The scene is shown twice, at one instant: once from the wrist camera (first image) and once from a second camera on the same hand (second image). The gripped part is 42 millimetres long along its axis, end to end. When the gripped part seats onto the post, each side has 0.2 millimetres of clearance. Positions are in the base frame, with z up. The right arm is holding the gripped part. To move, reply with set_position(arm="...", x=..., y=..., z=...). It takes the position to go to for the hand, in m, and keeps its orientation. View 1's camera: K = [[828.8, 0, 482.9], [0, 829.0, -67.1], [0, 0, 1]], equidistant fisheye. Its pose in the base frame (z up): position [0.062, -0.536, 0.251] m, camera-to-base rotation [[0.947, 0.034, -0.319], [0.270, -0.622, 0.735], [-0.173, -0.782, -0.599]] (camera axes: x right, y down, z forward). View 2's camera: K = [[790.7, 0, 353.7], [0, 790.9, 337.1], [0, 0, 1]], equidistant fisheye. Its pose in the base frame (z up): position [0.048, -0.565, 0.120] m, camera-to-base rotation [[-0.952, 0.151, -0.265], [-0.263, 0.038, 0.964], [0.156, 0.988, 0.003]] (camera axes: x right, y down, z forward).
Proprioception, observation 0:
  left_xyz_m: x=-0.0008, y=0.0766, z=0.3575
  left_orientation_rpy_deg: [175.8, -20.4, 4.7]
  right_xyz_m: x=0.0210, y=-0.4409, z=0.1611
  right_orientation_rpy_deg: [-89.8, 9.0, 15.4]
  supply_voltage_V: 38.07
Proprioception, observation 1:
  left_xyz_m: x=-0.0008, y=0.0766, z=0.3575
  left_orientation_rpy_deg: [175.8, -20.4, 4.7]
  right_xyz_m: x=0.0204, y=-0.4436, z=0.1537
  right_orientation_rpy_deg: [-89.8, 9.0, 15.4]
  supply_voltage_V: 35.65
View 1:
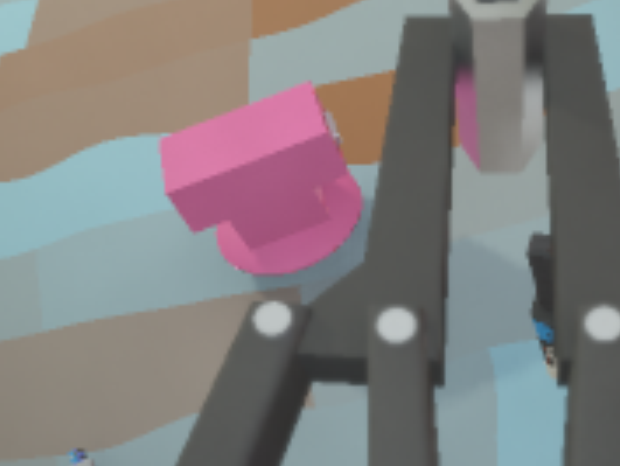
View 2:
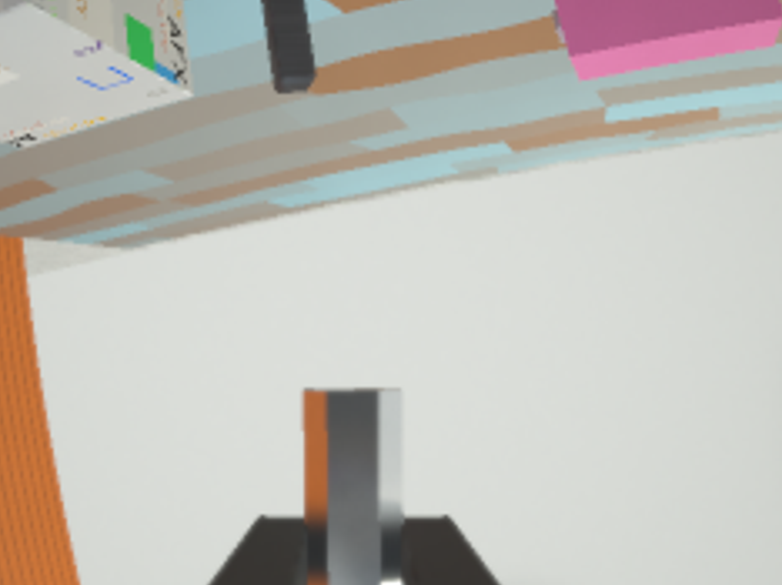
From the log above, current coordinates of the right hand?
x=0.0204, y=-0.4436, z=0.1537
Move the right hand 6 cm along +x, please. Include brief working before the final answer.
Now at x=0.0204, y=-0.4436, z=0.1537
Move by x=0.0600, y=0.0000, z=0.0000
x: 0.0204 + 0.0600 = 0.0804
y: -0.4436 + 0.0000 = -0.4436
z: 0.1537 + 0.0000 = 0.1537
So: set_position(arm="right", x=0.0804, y=-0.4436, z=0.1537)
